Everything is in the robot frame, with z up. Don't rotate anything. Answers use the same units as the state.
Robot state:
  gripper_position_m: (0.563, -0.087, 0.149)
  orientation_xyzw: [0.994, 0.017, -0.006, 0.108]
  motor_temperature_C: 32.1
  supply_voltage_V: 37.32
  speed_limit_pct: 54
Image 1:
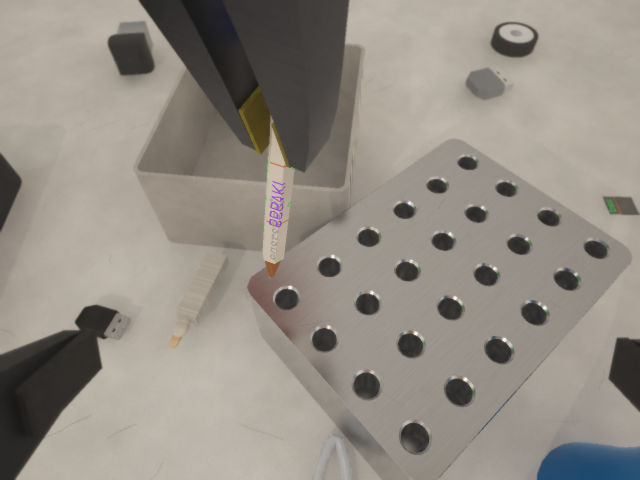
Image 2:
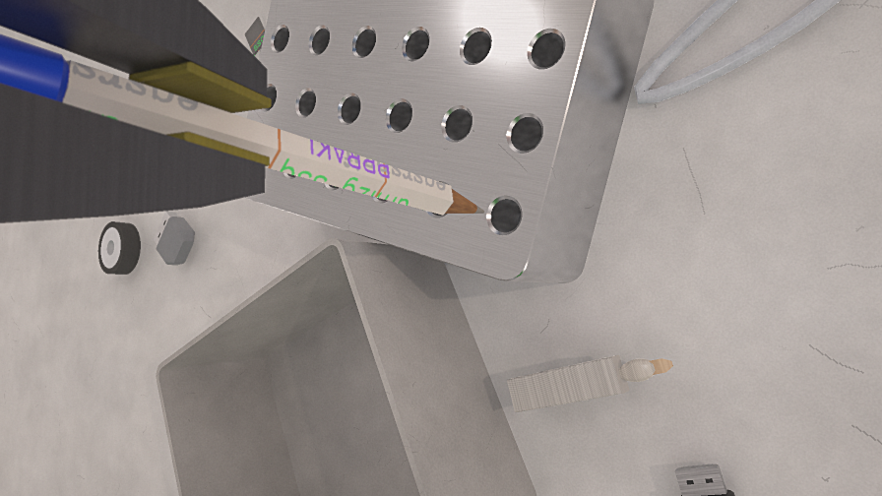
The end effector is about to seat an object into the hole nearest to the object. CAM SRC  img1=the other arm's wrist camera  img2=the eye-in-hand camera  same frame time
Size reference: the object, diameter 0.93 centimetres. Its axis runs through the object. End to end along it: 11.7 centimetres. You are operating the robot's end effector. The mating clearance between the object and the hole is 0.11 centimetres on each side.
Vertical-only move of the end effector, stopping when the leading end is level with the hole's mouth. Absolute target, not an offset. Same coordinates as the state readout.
(0.563, -0.087, 0.125)
